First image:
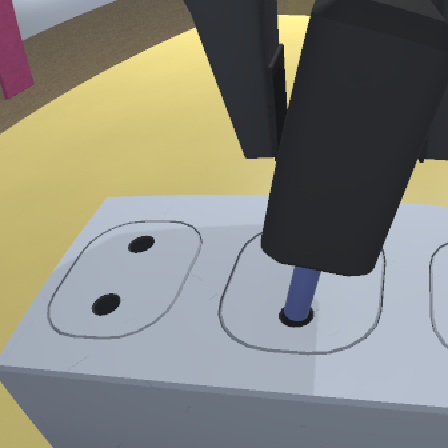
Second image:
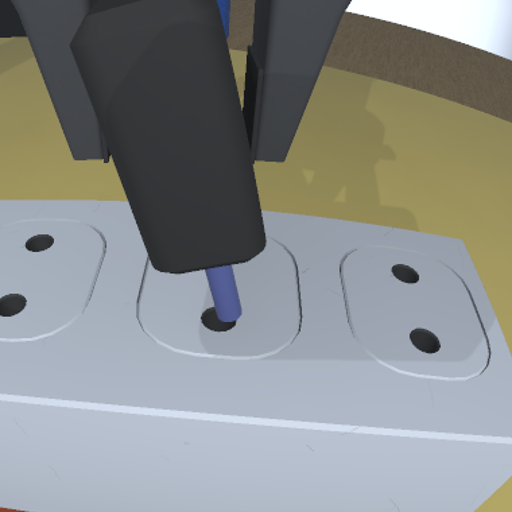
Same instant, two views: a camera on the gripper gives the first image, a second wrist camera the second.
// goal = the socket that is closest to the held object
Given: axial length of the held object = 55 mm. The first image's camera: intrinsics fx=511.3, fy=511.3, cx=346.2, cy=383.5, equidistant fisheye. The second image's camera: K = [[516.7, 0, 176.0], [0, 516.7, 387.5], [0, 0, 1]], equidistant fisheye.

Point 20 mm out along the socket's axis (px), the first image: (299, 188)
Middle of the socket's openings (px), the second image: (221, 283)
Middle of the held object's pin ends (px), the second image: (226, 279)
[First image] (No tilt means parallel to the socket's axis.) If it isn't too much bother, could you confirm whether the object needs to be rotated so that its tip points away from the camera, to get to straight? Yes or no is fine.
No
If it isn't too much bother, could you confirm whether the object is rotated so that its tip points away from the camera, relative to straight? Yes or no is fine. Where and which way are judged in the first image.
Yes
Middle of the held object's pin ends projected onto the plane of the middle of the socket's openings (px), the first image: (299, 280)
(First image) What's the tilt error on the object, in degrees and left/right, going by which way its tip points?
14° left
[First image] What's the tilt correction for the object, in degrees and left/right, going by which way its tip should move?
14° right
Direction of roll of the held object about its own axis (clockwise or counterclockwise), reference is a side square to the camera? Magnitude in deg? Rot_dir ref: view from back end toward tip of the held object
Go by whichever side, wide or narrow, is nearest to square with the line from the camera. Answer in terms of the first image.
Counterclockwise, 6°
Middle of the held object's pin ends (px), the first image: (299, 278)
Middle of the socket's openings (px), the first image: (305, 279)
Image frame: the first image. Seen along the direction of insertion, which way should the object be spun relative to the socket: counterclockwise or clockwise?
It should be spun clockwise.
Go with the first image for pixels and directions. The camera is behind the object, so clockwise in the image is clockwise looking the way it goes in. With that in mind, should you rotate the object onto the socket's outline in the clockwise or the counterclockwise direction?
Rotate it in the clockwise direction.
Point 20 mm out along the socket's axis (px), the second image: (229, 191)
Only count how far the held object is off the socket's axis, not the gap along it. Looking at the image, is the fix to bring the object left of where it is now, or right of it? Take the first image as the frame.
The fix is to bring it right.
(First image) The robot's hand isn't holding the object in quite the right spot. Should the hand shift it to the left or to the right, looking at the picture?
It should shift it to the right.
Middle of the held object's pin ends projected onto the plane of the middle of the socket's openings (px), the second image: (226, 282)
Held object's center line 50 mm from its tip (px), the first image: (376, 15)
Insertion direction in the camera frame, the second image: [0.00, 0.60, 0.80]
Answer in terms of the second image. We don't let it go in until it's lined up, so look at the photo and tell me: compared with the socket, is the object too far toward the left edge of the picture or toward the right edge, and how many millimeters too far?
Toward the right edge, 1.0 mm
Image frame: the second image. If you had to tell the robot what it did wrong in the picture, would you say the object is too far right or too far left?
I'd say it's too far right.
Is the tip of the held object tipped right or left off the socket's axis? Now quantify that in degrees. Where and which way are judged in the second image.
Right, 14°
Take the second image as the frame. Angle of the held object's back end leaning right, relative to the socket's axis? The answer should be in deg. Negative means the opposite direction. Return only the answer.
-14
